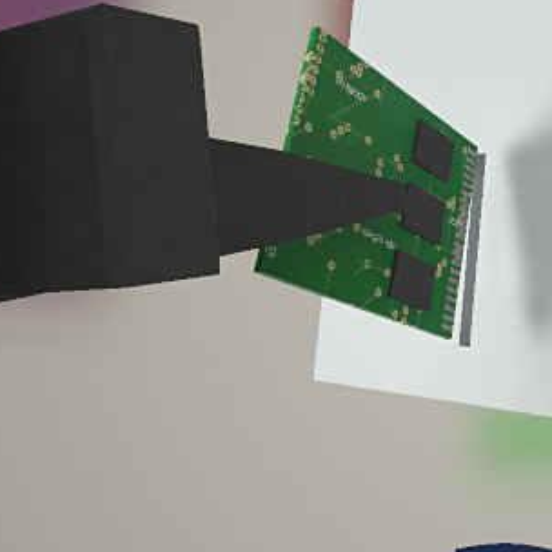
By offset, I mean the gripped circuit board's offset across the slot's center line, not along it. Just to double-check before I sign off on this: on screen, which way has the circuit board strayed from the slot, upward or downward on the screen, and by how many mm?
Upward, 1.8 mm

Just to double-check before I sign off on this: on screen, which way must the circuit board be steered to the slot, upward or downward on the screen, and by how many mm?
Downward, 1.8 mm

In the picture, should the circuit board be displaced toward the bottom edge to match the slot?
Yes

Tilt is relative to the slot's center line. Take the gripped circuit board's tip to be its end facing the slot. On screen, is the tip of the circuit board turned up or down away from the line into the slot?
down

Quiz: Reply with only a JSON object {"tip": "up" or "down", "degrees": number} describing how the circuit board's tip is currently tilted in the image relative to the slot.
{"tip": "down", "degrees": 13}

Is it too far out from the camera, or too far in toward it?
Too far in toward the camera, 4.9 mm.

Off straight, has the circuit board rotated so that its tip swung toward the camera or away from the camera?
Toward the camera

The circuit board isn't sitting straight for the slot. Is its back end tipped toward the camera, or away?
Away

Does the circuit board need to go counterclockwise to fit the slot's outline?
No

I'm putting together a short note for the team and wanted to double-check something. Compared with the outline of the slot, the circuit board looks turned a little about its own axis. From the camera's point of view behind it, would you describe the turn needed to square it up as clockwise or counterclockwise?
Clockwise

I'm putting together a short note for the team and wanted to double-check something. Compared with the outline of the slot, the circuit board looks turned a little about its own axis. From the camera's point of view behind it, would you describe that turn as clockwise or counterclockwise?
Counterclockwise
